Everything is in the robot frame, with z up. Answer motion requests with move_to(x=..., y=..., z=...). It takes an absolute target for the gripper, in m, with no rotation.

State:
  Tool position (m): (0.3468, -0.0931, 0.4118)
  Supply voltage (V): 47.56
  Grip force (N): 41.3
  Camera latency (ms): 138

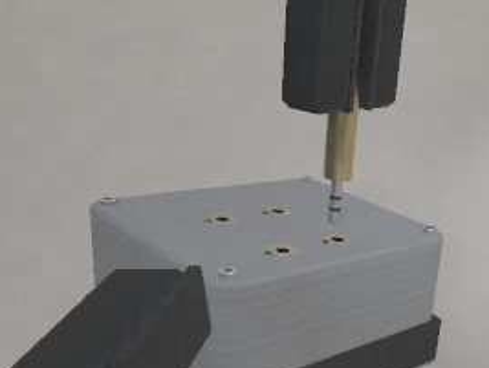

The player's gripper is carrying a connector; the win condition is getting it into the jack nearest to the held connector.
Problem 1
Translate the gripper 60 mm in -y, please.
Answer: move_to(x=0.3468, y=-0.1531, z=0.4118)
